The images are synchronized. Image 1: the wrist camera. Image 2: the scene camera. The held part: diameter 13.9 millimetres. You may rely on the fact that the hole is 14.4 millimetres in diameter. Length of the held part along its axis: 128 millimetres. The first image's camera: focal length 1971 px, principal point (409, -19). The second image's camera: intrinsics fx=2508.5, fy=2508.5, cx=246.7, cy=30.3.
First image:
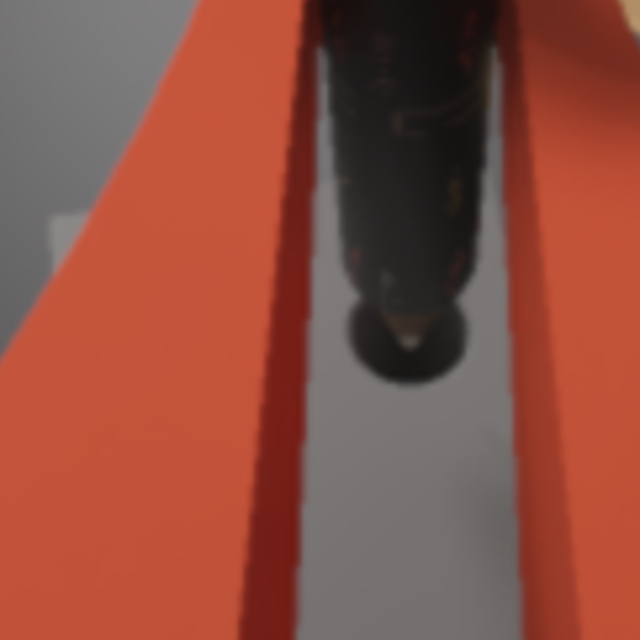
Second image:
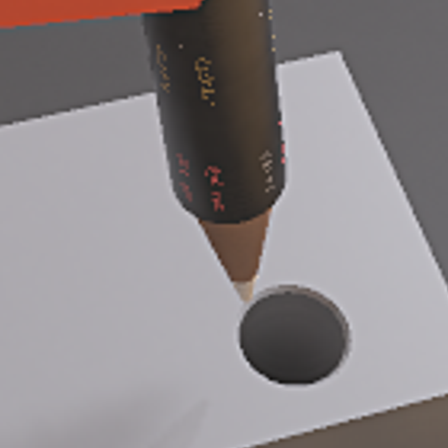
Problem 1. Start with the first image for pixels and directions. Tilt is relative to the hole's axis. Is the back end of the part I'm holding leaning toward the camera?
Yes.
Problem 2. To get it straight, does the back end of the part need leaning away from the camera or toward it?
Away from the camera
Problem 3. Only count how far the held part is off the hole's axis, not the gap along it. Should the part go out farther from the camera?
Yes
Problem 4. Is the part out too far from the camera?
No
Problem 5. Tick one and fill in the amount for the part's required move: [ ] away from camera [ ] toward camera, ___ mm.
Away from camera, 8 mm
